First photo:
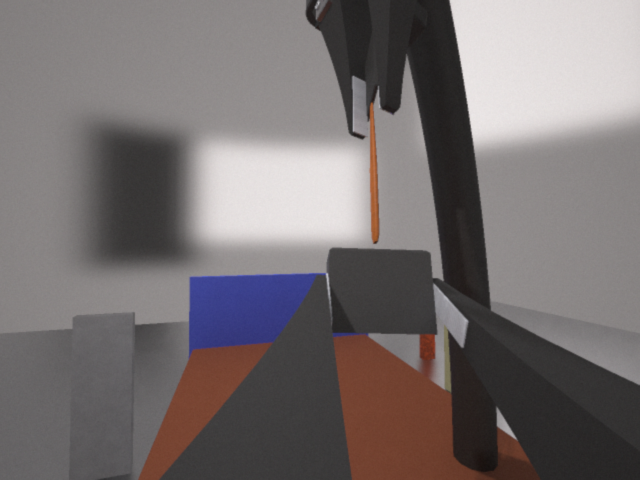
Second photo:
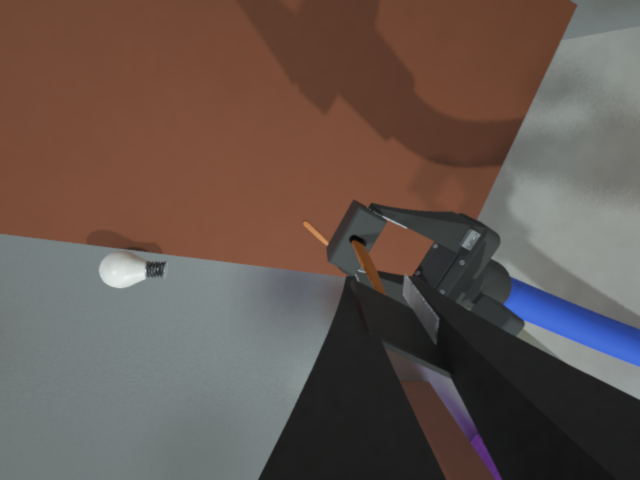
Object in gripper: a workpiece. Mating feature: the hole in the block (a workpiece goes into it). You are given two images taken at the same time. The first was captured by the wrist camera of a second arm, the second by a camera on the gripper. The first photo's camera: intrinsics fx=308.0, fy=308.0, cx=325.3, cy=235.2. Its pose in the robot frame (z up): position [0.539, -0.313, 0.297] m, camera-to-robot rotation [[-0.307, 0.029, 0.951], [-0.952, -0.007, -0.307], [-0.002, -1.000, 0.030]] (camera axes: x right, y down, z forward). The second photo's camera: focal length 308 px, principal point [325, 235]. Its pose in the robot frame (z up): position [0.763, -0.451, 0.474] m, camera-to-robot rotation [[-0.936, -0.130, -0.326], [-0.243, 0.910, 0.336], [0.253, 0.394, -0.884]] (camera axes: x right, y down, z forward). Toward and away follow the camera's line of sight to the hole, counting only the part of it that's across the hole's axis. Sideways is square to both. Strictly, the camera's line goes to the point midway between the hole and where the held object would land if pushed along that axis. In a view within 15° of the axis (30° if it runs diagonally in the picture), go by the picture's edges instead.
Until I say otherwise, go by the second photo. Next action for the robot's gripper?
It's lined up and straight, so push it straight in.

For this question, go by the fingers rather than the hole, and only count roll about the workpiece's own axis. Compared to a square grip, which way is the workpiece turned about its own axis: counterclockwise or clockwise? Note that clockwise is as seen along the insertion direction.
clockwise

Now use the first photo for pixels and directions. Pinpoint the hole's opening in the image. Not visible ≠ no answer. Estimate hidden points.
[376, 254]

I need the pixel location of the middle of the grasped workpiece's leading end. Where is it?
[375, 242]

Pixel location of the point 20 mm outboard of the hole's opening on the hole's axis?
[375, 215]

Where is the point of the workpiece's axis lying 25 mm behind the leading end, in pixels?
[374, 195]

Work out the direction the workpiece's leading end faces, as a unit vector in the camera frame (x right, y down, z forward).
[-0.02, 0.95, -0.30]

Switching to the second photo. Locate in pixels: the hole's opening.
[357, 241]

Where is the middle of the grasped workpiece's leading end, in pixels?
[357, 243]

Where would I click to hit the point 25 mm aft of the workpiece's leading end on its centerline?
[362, 254]

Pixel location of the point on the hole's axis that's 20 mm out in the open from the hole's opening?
[362, 250]

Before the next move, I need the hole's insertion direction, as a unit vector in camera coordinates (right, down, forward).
[-0.03, -0.25, 0.97]

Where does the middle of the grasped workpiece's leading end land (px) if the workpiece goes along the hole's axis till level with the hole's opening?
[356, 240]

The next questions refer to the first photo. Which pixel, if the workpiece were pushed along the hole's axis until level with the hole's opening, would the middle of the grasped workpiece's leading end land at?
[376, 255]
